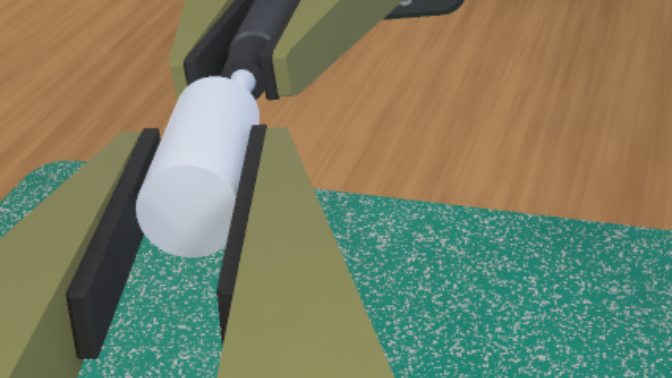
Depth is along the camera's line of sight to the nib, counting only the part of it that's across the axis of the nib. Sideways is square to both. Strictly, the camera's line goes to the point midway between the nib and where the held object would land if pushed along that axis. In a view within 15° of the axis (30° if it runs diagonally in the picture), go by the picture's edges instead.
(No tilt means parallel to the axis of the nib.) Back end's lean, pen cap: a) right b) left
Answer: a
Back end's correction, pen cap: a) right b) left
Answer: b
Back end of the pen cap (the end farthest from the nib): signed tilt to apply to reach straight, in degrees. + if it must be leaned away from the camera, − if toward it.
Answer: 2.1°
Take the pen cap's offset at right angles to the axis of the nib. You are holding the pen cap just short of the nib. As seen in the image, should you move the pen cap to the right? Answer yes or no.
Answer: Yes
